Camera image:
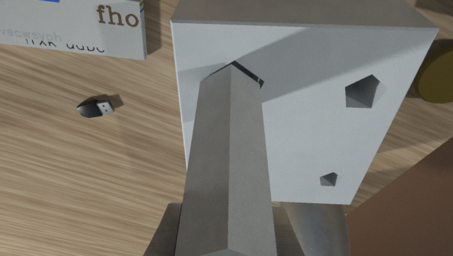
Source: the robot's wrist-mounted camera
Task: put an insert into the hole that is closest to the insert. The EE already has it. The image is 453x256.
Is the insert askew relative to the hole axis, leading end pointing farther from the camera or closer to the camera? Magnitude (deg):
3° closer

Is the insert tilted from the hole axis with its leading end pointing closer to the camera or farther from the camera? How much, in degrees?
3° closer

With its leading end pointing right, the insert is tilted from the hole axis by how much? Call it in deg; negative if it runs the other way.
-1

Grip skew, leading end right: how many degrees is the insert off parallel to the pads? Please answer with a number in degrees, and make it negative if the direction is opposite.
0
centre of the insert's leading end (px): (229, 90)
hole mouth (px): (233, 88)
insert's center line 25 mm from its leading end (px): (228, 117)
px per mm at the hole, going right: 1.6
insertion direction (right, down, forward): [0.04, -0.66, 0.75]
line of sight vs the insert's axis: 37°
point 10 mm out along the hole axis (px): (233, 97)
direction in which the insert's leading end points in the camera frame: [0.02, -0.70, 0.72]
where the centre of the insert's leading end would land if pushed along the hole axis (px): (229, 88)
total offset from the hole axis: 2 mm
